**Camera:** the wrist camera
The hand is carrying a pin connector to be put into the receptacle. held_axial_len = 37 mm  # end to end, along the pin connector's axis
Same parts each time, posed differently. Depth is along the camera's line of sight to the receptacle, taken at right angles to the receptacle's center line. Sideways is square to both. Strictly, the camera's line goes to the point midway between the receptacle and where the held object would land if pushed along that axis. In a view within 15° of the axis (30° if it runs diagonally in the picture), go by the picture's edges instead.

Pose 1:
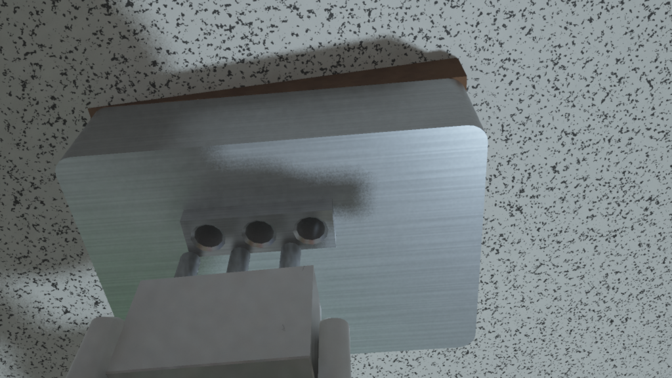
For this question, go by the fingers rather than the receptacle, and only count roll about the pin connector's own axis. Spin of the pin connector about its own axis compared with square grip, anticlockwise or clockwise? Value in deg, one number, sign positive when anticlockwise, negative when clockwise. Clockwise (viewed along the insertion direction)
+7.1
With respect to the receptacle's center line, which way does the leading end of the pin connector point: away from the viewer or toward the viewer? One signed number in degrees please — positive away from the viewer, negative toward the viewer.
0.0
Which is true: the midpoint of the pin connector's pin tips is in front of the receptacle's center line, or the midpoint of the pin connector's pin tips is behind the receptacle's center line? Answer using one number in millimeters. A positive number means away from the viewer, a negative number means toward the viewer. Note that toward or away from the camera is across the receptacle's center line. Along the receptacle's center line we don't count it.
+6
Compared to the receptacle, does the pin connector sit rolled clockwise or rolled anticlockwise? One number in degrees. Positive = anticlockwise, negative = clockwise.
+1.5
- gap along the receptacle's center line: 1 mm

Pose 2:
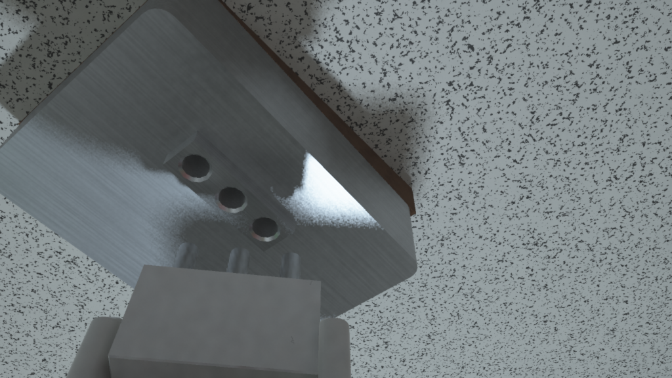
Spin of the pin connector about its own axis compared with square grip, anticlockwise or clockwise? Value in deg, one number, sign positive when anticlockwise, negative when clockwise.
-6.8
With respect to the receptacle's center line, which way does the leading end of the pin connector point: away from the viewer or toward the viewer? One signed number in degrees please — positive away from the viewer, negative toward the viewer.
+2.7
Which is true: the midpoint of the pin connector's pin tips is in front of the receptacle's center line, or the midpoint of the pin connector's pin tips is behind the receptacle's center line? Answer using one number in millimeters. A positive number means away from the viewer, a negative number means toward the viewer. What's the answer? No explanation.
+6
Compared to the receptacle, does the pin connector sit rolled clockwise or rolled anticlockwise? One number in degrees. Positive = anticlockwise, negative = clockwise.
+43.5
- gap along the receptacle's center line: 12 mm

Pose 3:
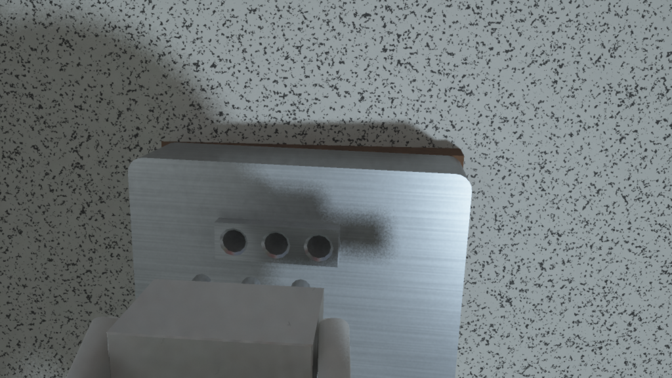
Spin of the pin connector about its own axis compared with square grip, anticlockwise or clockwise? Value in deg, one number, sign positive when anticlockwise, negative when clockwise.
-1.2
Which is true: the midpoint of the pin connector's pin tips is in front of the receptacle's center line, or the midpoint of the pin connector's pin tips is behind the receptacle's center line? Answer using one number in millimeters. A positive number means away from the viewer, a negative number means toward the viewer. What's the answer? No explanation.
+2
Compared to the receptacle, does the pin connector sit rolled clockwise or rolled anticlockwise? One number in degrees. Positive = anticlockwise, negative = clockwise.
0.0
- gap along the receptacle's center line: 23 mm

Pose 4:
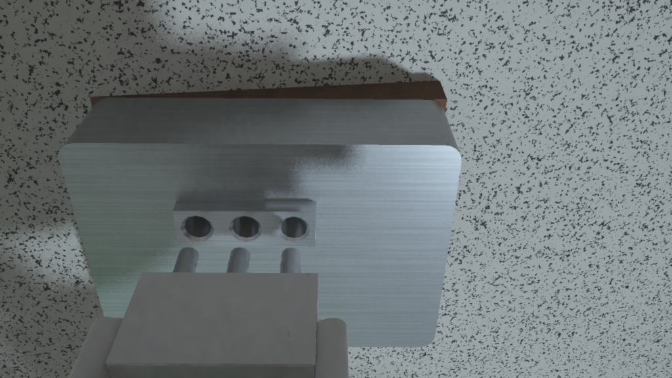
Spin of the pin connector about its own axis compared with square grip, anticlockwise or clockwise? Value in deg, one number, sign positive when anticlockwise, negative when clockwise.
0.0
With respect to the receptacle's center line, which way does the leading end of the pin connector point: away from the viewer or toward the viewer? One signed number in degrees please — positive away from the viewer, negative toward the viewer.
0.0
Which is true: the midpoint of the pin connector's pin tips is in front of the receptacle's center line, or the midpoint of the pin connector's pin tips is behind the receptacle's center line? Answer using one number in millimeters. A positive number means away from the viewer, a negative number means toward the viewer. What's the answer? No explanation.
0
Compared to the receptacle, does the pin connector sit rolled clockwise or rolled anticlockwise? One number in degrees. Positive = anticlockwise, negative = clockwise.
0.0
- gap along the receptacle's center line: 10 mm

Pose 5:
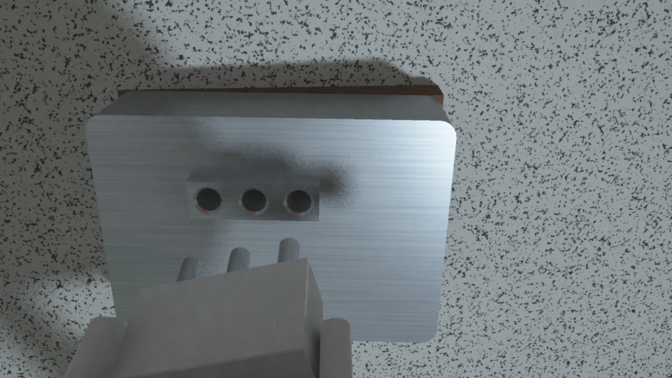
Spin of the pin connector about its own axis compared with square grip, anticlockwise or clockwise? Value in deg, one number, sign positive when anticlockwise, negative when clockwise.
+14.3
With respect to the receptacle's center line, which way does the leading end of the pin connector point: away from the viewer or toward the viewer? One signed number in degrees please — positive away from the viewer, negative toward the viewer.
-8.9
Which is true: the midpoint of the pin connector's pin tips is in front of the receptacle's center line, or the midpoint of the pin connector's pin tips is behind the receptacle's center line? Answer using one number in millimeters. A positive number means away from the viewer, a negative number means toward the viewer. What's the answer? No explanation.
+4
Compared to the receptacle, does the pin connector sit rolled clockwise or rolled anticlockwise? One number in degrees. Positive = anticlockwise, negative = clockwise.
+14.3
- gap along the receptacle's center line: 21 mm

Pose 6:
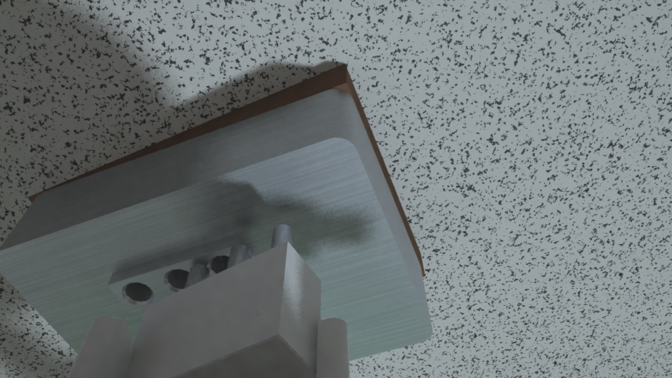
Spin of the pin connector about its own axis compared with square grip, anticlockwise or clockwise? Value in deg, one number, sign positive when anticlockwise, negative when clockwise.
+31.2
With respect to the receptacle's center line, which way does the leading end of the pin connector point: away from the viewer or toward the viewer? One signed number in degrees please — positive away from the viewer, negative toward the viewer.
-1.3
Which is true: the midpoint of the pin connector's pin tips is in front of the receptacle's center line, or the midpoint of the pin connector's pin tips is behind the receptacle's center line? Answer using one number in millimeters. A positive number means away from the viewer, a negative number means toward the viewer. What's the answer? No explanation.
-15
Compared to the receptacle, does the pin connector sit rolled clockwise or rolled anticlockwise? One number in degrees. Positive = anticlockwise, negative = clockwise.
+9.4
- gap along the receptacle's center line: 1 mm
